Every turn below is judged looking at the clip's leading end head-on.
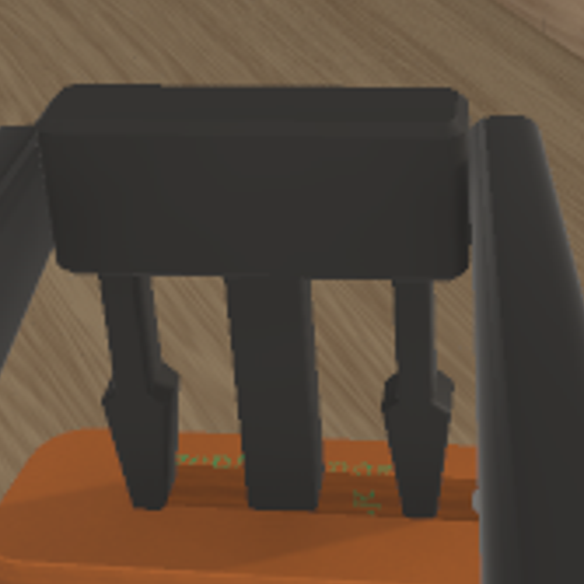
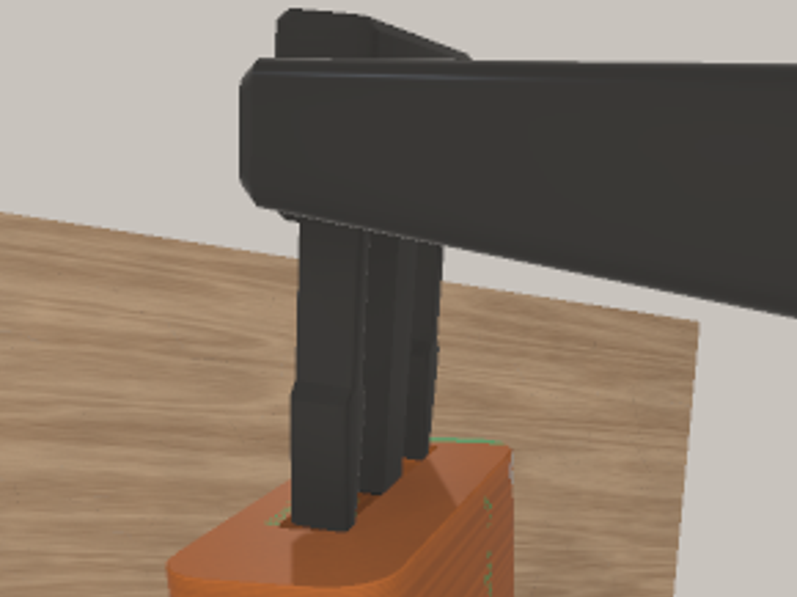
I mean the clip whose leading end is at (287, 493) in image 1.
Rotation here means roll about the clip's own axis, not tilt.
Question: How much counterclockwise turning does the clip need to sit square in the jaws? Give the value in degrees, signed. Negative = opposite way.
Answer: -4
